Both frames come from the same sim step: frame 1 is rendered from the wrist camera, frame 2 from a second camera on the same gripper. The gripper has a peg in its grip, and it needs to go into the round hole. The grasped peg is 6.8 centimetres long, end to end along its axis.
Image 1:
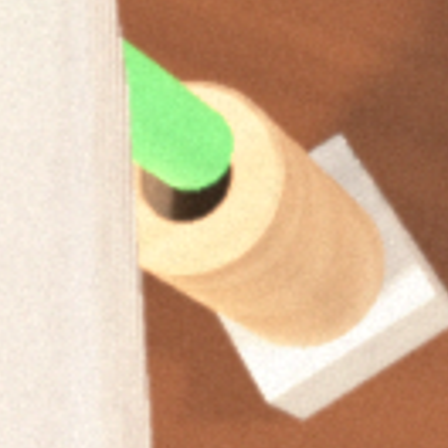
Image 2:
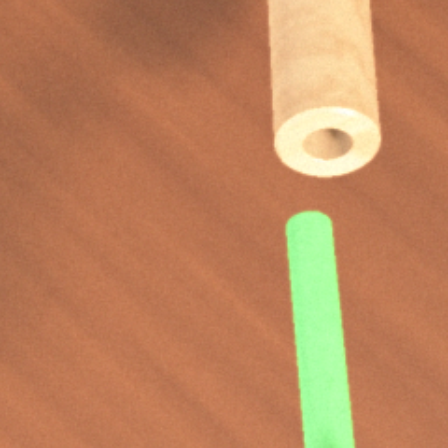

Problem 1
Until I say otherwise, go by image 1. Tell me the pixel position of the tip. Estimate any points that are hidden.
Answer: (193, 147)
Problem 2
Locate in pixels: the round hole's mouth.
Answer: (186, 176)
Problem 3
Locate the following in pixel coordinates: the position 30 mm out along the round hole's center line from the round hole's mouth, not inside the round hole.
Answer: (59, 79)
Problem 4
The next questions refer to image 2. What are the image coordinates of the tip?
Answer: (308, 223)
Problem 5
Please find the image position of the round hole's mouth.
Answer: (327, 145)
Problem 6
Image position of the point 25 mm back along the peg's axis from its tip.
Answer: (328, 438)
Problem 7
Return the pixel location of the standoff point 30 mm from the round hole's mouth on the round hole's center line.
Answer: (343, 392)
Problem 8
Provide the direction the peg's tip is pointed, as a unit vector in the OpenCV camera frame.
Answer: [-0.07, -0.86, 0.51]
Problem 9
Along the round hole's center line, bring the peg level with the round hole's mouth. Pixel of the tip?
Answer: (304, 146)
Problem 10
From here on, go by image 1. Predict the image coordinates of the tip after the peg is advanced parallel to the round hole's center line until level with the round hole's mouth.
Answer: (228, 175)
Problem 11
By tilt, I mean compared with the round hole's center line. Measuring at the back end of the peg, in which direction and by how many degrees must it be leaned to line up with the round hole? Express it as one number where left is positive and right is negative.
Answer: -2°
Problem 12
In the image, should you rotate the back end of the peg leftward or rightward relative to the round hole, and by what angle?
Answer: Rightward, 2°
